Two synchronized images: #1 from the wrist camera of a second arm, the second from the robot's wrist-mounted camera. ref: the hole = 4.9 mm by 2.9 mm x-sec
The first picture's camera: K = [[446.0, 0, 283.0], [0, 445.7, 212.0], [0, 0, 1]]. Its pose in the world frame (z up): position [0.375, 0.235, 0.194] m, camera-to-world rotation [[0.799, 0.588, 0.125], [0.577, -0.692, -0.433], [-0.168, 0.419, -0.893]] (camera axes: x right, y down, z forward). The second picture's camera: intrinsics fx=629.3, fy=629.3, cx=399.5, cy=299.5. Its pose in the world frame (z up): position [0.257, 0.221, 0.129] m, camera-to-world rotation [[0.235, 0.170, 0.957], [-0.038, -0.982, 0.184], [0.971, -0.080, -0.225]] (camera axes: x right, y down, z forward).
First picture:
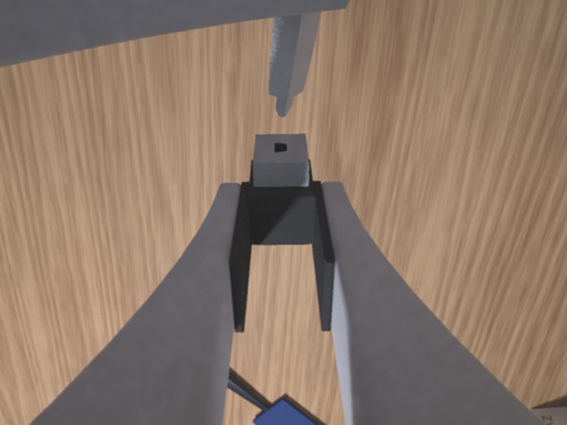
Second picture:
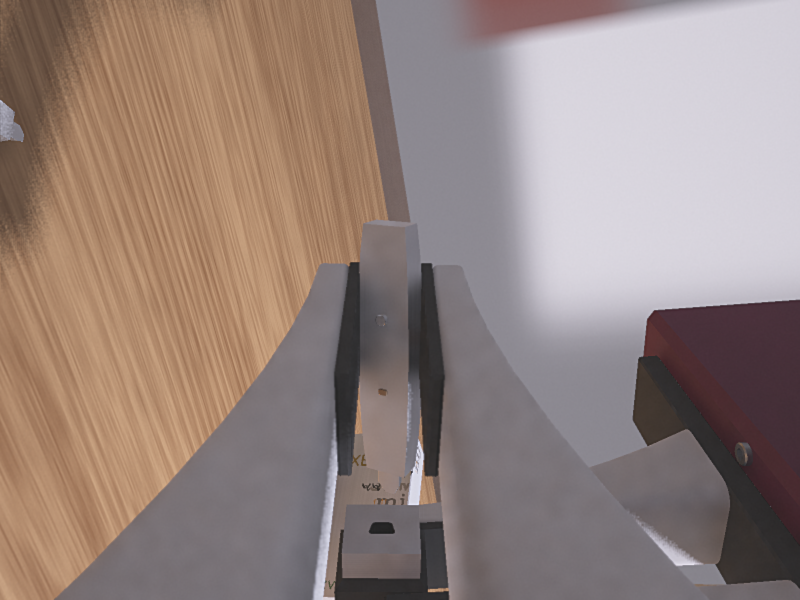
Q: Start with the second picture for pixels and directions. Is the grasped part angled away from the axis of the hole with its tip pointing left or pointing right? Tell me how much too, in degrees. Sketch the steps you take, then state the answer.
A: Tip at x=391, y=491
50 mm back along its center line: x=390, y=225
If it were straight, that would be at x=393, y=237
The difference has a component of 3.1 px left
At about 6.31 px/mm, that's 3.1 / 6.31 = 0.5 mm
Its back end leans asin(0.5 / 50) = 1° that way, so its tip points right
Answer: 1 degree right
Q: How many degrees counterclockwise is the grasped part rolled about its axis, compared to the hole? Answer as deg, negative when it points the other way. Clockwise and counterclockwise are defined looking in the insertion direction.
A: -28
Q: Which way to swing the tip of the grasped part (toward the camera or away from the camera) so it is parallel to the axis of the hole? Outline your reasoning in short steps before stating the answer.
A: If it were straight, the grasped part would be seen about 48° from end-on
It's seen about 57° from end-on
Its back end leans 57 - 48 = 9° away from the camera, so its tip points toward the camera
Answer: Away
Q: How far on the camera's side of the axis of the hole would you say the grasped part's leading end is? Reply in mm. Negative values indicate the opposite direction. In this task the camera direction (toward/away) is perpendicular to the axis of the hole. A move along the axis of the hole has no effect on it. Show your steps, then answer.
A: The second picture: tip at x=391, y=491, hole at x=382, y=528
The first picture: tip at x=282, y=115, hole at x=280, y=147
Let g be the gap along the axis, d the offset away from the second picture's camera, and s the offset to the right in the second picture
s ≈ 1.7 mm
In the second picture it looks 6.4 mm out along the axis: 0.71 g + 0.71 d - 0.01 s = 6.4
In the first picture it looks 0.5 mm across the axis (right is positive): 1.0 d + 0.01 s = 0.5
Solving: g = 8.6 mm, d = 0.5 mm
Answer: -0.5
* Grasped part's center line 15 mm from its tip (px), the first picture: x=293, y=46
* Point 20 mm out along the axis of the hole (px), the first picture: x=279, y=61
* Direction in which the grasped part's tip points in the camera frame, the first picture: [-0.14, 0.81, 0.57]
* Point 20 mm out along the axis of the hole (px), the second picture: x=382, y=443
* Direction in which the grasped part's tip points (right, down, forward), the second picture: [0.00, 0.96, 0.28]
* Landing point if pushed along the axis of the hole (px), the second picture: x=390, y=526
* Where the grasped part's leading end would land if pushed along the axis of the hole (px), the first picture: x=282, y=150
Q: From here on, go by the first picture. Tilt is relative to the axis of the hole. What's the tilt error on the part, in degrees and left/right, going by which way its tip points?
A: 9° left
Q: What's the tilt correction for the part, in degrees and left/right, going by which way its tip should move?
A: 9° right
